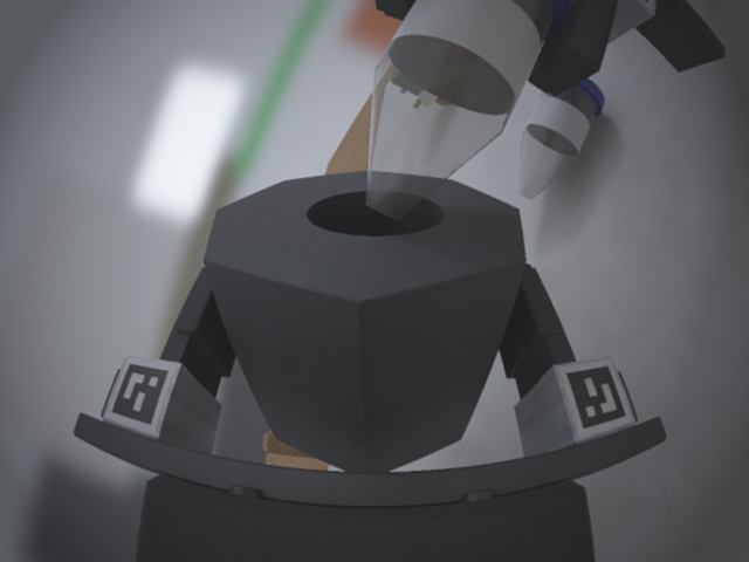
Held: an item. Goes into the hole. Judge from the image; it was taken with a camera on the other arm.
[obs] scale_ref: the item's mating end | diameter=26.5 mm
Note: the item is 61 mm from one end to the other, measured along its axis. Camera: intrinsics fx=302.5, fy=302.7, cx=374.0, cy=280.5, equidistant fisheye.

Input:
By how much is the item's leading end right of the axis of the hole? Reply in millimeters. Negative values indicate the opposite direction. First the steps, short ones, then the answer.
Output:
Tip at [382, 212], hole at [375, 208]
Gap along the axis ≈ 1.8 mm
Pushed straight in, it lands at [382, 220]
Its miss has a component of 6.8 px right
Scale that way ≈ 5.02 px/mm
Offset = 6.8 / 5.02 = 1.4 mm
Answer: 1.4
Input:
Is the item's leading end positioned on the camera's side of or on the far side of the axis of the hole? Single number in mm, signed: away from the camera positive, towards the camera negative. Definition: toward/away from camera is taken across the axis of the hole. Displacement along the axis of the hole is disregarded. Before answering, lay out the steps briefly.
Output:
Tip at [382, 212], hole at [375, 208]
Gap along the axis ≈ 1.8 mm
Pushed straight in, it lands at [382, 220]
Its miss has a component of 12.2 px towards the camera
Scale that way ≈ 1.69 px/mm
Offset = 12.2 / 1.69 = 7.2 mm
Answer: -7.2
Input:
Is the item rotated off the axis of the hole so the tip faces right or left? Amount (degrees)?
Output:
left, 25°
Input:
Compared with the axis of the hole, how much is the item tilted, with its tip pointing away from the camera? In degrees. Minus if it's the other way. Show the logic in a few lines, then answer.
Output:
If it were straight, the item would be seen about 71° from end-on
It's seen about 87° from end-on
Its back end leans 87 - 71 = 16° away from the camera, so its tip points towards the camera
Answer: -16
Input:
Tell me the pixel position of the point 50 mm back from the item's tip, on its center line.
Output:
[486, 11]
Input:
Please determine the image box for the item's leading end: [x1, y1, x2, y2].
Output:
[366, 204, 398, 220]
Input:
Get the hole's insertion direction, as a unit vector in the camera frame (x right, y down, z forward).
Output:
[0.00, 0.84, 0.54]
